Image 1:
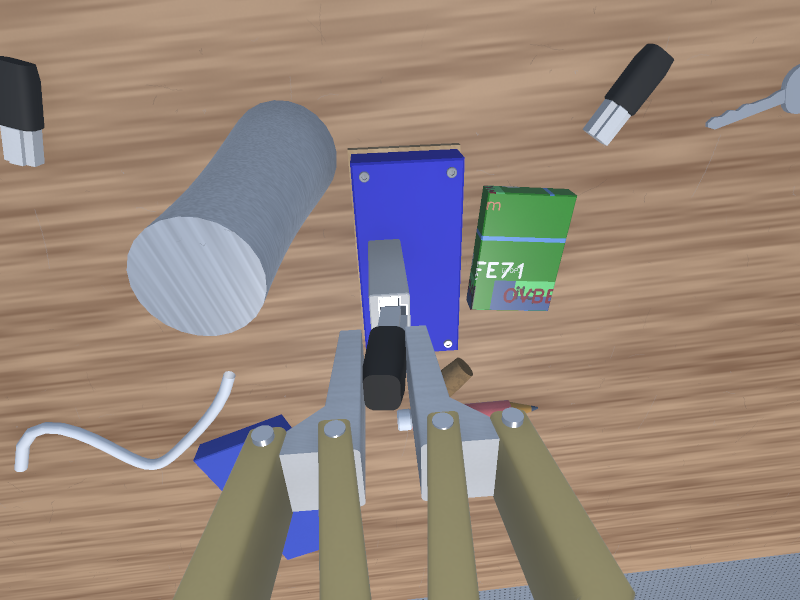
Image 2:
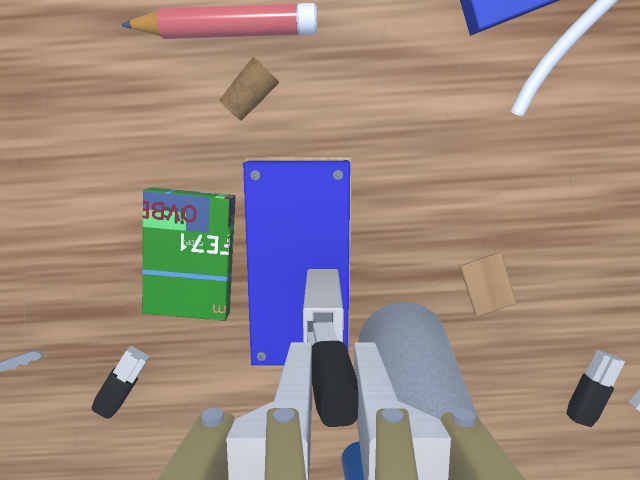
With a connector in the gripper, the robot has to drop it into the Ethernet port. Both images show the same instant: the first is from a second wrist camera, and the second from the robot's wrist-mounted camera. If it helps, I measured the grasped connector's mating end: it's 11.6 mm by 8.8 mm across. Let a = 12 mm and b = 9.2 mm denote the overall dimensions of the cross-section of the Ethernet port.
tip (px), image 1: (391, 320)
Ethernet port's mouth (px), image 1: (390, 312)
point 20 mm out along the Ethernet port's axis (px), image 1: (393, 344)
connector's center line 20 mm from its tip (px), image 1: (387, 352)
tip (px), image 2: (322, 337)
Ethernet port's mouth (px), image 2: (323, 327)
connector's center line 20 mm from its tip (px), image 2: (330, 368)
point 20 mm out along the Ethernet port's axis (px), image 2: (323, 353)
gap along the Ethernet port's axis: 6.7 mm
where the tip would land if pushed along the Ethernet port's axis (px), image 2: (322, 329)
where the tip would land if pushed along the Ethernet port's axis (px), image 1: (390, 310)

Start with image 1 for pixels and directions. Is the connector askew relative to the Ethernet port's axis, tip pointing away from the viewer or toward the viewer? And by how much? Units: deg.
3° away

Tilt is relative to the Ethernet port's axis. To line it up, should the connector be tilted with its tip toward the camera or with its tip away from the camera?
Tilt it 3° with its tip toward the camera.

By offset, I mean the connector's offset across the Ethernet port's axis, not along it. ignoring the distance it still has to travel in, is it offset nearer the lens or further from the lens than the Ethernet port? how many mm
nearer the lens, 0.7 mm

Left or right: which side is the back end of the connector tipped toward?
Left

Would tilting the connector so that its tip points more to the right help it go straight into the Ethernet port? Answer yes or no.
no
